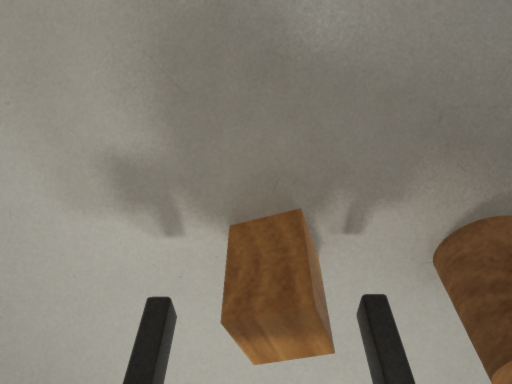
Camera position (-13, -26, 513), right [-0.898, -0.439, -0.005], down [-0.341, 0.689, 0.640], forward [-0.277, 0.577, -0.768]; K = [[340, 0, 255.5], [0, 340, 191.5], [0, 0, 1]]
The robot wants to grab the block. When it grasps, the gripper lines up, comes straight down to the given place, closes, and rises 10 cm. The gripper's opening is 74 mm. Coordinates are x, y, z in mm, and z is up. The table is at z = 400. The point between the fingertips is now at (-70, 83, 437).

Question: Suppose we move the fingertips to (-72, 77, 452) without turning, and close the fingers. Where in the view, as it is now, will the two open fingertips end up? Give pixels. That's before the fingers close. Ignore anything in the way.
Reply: (176, 334) and (381, 333)

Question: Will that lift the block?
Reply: No

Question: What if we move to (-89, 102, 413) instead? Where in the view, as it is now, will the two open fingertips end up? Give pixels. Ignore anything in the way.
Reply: (207, 291) and (353, 289)

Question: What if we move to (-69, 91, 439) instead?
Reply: (164, 320) and (344, 319)

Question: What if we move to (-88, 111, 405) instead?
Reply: (202, 286) and (339, 285)

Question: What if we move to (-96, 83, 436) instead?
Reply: (232, 318) and (406, 316)
